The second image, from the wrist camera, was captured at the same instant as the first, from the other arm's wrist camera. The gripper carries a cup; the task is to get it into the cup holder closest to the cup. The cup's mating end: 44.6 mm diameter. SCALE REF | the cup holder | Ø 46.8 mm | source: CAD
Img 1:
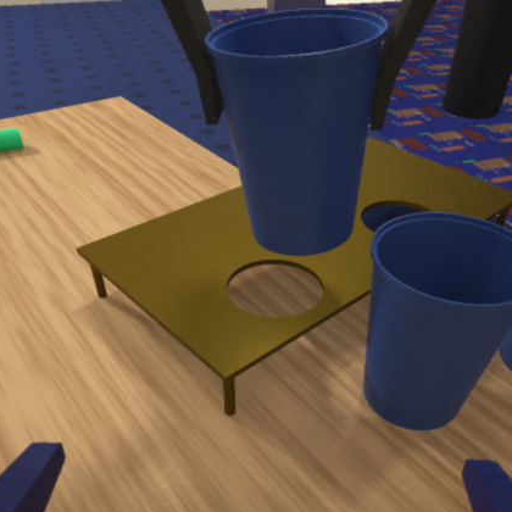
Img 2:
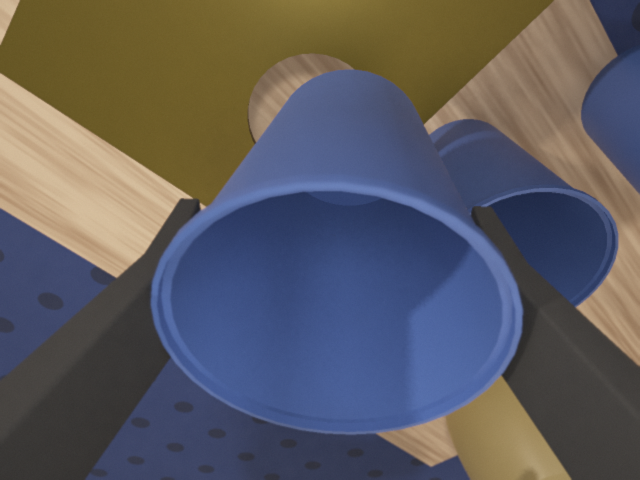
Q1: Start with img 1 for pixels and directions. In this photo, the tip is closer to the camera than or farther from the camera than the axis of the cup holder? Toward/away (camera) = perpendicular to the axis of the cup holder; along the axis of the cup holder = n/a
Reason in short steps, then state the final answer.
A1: Img 1: tip at (302, 227), cup holder at (275, 286)
Img 2: tip at (348, 144), cup holder at (312, 121)
Let g be the gap along the axis, d the offset away from img 1's camera, and s the offset to the right in img 1
s ≈ 11.1 mm
In img 1 it looks 26.3 mm out along the axis: 0.81 g + 0.59 d - 0.02 s = 26.3
In img 2 it looks 6.7 mm out along the axis: 0.36 g - 0.93 d - 0.06 s = 6.7
Solving: g = 30.0 mm, d = 3.7 mm
So: farther
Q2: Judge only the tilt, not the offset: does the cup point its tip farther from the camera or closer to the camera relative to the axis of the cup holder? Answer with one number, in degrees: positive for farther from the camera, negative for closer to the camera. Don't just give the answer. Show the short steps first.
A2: If it were straight, the cup would be seen about 61° from end-on
It's seen about 59° from end-on
Its tail end leans 61 - 59 = 2° closer to the camera, so its tip points farther from the camera
So: 2
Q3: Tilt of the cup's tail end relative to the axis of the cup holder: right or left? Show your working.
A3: Tip at (302, 227)
50 mm back along its center line: (298, 108)
If it were straight, that would be at (311, 107)
The difference has a component of 13.4 px left
At about 2.67 px/mm, that's 13.4 / 2.67 = 5.0 mm
Its tail end leans asin(5.0 / 50) = 6° that way, so its tip points right
So: left
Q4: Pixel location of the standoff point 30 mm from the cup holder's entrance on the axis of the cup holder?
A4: (277, 230)
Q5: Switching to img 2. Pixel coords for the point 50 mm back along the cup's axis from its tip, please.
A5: (339, 247)
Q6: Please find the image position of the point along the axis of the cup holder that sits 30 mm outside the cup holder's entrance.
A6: (312, 158)
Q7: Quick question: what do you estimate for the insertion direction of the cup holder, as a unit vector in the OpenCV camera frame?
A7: [-0.03, -0.60, 0.80]
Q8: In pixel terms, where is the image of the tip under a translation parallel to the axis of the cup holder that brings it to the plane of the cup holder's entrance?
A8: (342, 109)
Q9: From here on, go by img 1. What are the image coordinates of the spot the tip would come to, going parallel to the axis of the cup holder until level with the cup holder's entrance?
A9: (298, 282)
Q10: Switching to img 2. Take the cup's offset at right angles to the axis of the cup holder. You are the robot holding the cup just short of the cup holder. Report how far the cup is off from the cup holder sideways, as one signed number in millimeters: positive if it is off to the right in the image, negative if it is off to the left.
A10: +11.2 mm
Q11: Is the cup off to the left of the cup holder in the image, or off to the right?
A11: It's off to the right.
